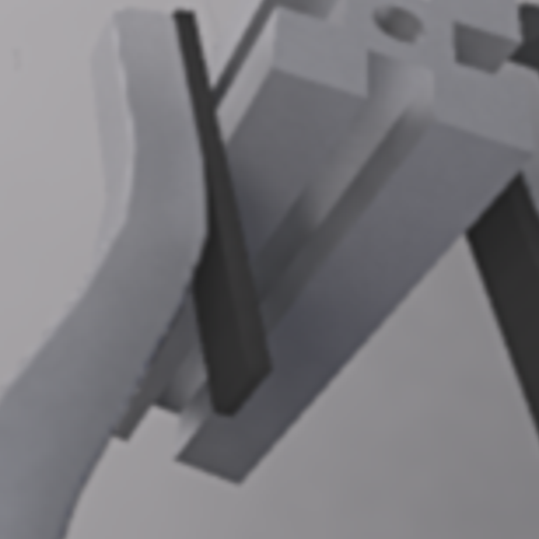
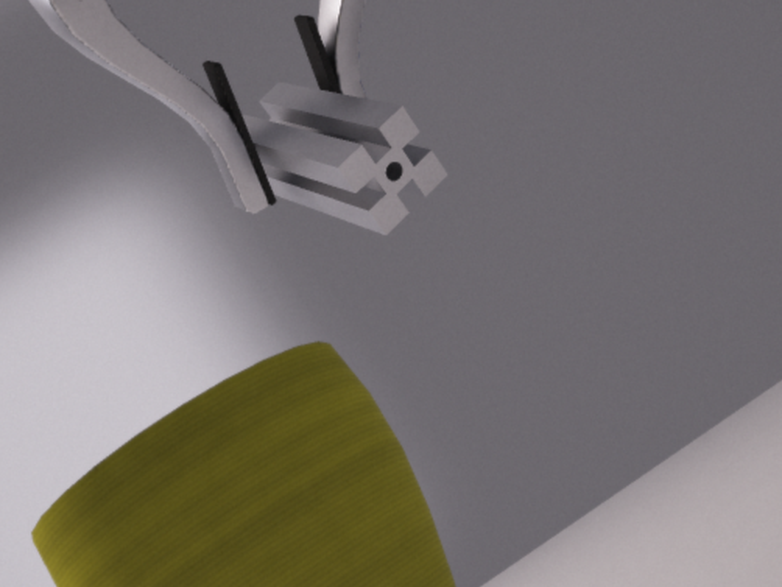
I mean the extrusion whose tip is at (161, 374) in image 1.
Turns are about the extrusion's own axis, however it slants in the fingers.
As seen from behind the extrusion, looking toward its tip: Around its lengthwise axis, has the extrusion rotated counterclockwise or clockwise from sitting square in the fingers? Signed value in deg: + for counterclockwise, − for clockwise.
-15
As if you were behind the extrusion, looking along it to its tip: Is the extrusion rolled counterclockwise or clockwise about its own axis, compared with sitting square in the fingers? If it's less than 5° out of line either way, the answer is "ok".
clockwise
